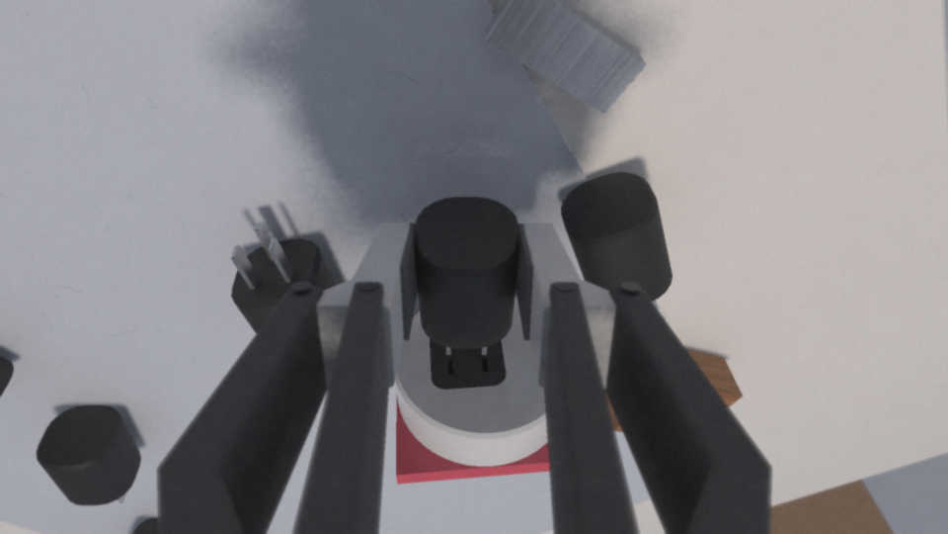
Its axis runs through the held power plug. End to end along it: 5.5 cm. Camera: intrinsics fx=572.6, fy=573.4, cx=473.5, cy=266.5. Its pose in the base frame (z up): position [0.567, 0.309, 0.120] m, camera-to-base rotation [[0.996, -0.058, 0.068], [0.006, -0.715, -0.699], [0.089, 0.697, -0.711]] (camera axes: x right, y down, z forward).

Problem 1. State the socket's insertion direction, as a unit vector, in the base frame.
[0.00, -1.00, 0.00]
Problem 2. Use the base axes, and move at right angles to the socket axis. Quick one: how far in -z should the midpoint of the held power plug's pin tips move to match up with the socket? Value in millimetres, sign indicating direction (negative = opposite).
0
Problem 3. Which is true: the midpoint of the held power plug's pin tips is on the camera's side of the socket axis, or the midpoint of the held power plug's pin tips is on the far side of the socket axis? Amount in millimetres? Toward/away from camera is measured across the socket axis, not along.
0 mm
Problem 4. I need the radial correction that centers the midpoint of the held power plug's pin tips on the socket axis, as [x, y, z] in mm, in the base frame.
[0.0, 0.0, 0.3]
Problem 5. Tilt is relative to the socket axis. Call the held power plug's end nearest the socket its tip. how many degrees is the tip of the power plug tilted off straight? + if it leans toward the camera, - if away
-4°
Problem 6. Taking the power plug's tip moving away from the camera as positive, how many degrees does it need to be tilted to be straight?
-4°
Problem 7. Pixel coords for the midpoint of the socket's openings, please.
(466, 354)
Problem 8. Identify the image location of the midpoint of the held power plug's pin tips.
(466, 336)
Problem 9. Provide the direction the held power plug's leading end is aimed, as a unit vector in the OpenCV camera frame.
[-0.01, 0.66, 0.75]
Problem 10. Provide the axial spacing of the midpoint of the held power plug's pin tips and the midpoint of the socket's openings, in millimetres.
10 mm
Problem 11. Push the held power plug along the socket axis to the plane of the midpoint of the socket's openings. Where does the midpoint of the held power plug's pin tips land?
(466, 353)
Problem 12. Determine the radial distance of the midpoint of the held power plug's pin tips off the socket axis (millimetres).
0 mm
